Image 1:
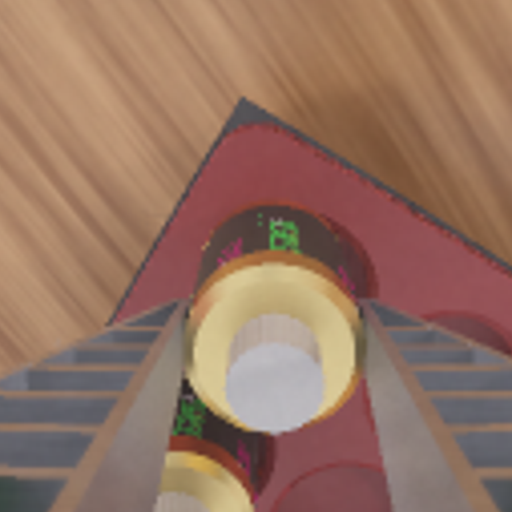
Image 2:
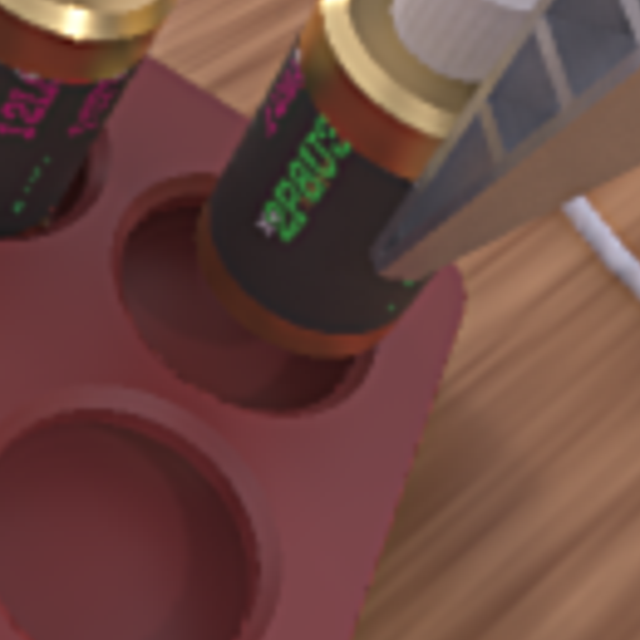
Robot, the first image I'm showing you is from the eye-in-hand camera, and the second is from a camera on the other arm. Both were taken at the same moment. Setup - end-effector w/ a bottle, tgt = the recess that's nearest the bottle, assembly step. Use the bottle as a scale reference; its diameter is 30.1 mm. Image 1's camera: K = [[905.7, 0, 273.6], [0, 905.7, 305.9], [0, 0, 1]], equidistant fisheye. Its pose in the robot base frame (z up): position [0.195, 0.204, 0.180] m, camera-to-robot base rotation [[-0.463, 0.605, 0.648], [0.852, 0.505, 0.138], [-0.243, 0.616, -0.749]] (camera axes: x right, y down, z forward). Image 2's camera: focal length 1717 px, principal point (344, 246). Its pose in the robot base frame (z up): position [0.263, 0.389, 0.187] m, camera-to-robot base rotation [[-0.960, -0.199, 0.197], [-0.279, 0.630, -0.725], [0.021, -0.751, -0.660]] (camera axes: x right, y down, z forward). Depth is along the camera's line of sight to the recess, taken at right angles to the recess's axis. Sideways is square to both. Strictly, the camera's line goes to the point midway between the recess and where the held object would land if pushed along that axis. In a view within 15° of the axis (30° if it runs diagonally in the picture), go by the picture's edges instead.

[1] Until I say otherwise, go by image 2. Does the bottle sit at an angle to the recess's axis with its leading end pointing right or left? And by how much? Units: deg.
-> Right, 3.7°
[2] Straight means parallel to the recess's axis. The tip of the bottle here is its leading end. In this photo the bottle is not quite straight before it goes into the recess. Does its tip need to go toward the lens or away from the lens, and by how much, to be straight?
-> Toward the lens, 3.5°
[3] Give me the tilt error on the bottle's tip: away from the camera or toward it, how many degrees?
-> Away from the camera, 3.5°
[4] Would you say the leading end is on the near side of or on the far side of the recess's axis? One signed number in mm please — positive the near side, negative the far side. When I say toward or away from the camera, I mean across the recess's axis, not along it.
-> -7.3
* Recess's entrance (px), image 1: (289, 297)
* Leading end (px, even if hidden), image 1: (273, 265)
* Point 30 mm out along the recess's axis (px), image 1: (291, 339)
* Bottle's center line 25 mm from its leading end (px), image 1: (273, 307)
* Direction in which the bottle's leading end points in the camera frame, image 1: [0.00, -0.35, 0.94]
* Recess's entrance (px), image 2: (248, 290)
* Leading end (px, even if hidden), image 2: (296, 270)
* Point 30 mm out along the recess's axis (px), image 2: (356, 151)
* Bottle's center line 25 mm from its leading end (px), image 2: (371, 155)
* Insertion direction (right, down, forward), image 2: [-0.46, 0.57, 0.68]
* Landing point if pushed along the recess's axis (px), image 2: (292, 275)
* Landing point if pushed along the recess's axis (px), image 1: (273, 264)
